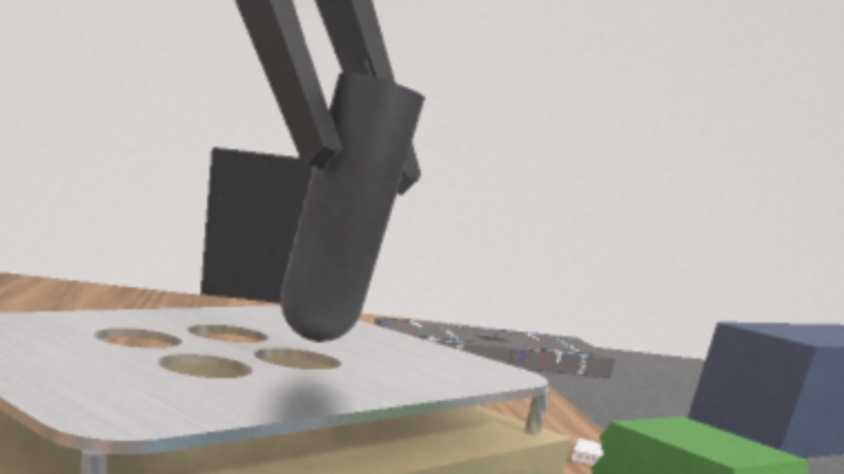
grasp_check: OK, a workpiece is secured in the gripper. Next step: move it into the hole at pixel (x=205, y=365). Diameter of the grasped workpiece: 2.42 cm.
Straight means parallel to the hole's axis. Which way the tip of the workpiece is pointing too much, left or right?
It points too much to the left.
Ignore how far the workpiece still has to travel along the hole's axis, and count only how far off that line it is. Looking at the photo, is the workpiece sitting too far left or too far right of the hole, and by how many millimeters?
Too far right, 29.0 mm
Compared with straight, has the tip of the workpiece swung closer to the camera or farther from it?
closer
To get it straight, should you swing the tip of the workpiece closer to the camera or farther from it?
farther
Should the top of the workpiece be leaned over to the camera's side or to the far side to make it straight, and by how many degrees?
To the camera's side, 4 degrees.
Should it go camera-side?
Yes.
